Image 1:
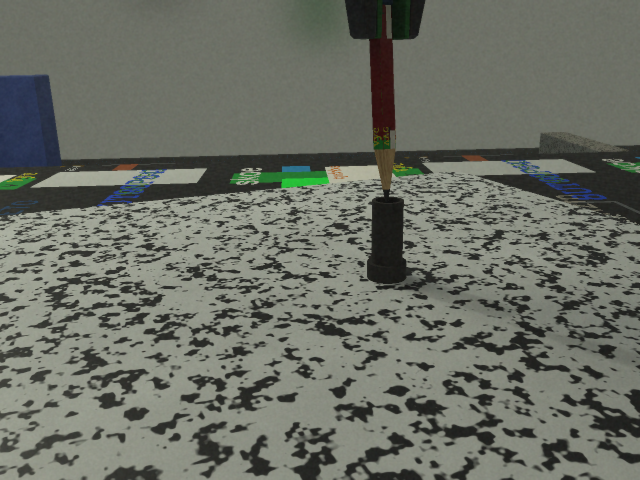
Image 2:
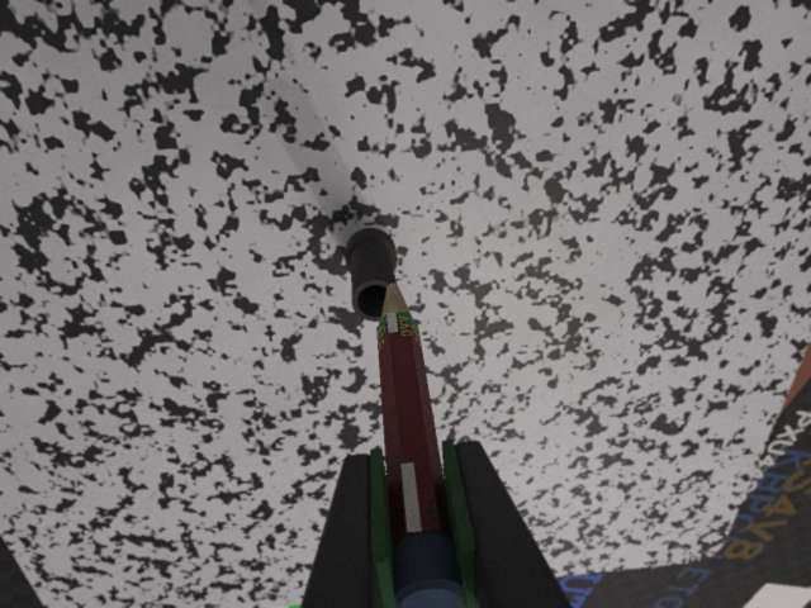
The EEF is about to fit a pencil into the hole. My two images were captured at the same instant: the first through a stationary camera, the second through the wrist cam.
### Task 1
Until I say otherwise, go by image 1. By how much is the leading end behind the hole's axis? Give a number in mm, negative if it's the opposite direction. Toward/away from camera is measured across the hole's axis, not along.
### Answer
-10.3

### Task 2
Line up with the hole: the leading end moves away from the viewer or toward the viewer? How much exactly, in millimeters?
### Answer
10.3 mm away

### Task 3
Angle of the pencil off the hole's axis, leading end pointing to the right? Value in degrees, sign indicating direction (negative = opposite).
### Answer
3

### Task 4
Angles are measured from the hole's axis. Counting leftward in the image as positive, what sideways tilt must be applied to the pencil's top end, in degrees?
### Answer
-3°

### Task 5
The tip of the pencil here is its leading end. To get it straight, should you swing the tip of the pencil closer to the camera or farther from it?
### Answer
farther

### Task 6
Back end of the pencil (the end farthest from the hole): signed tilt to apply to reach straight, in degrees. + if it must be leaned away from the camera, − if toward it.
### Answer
-7°
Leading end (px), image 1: [386, 202]
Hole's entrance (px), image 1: [387, 200]
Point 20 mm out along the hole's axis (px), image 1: [388, 156]
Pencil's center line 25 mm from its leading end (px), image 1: [384, 145]
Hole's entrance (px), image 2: [375, 301]
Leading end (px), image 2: [391, 276]
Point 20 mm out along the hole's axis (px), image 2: [378, 336]
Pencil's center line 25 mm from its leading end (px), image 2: [397, 330]
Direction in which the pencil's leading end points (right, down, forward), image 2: [-0.09, -0.59, 0.80]
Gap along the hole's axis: 1.4 mm
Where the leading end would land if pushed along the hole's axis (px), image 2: [391, 274]
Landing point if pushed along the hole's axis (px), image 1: [386, 205]

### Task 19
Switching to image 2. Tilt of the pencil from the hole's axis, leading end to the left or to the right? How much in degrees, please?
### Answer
1° right

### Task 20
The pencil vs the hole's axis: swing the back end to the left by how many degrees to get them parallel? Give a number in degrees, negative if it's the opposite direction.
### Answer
-1
